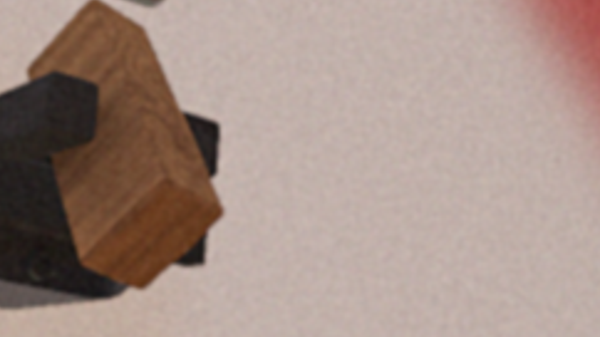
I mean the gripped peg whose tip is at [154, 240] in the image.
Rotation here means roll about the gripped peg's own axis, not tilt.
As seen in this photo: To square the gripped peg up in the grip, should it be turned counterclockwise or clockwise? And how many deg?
counterclockwise, 10 degrees
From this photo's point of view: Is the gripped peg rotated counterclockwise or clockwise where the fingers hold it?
clockwise
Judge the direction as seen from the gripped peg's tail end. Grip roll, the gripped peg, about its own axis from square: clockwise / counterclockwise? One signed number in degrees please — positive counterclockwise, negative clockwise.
10
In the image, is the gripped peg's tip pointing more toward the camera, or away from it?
toward
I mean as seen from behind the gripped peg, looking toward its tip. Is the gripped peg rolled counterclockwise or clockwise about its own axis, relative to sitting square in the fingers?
counterclockwise
